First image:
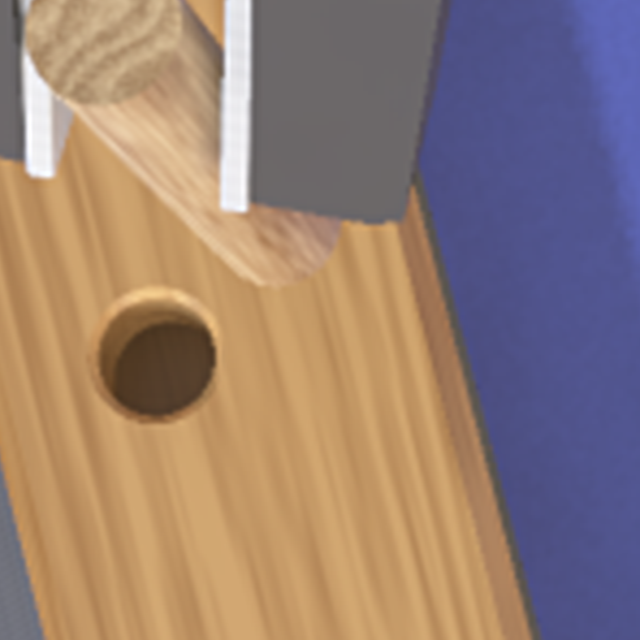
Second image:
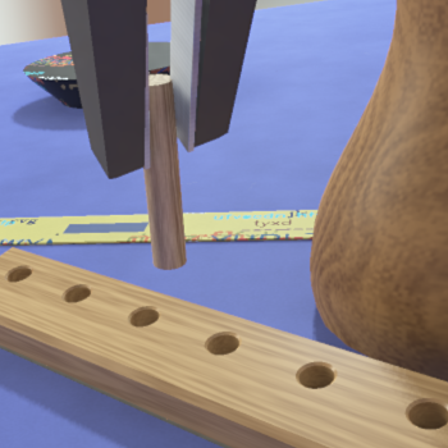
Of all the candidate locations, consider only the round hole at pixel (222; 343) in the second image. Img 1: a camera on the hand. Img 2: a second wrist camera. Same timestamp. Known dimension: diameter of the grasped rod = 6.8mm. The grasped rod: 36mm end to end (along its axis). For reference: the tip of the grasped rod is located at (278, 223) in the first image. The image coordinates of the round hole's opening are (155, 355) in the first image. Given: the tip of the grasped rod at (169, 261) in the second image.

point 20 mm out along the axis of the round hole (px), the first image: (117, 296)
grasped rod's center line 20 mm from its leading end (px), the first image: (191, 126)
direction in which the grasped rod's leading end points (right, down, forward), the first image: [0.24, 0.05, 0.97]
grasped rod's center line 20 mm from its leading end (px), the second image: (161, 167)
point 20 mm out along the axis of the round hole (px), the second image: (207, 270)
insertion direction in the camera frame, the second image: [0.21, 0.80, 0.56]
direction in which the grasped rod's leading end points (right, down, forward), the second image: [0.09, 0.84, 0.53]
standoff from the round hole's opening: 28.2 mm
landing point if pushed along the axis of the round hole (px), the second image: (196, 368)
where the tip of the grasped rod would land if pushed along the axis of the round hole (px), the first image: (309, 317)
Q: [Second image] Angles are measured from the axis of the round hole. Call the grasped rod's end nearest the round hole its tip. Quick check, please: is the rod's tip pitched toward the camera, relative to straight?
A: Yes
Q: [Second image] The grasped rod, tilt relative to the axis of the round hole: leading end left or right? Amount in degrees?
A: left, 7°
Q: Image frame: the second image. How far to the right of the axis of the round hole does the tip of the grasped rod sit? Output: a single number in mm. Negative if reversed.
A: -7.1
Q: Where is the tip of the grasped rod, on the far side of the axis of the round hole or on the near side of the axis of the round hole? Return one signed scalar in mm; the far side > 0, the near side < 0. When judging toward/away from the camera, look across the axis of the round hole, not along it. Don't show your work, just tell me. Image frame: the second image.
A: -6.7
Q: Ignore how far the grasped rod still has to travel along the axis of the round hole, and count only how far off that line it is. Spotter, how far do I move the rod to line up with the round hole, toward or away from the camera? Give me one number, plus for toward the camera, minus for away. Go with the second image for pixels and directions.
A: -6.7 mm
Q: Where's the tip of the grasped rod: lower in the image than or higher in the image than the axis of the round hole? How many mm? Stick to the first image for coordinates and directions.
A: higher, 2.2 mm
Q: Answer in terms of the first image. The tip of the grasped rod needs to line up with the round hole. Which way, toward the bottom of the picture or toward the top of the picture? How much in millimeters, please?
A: down, 2.2 mm
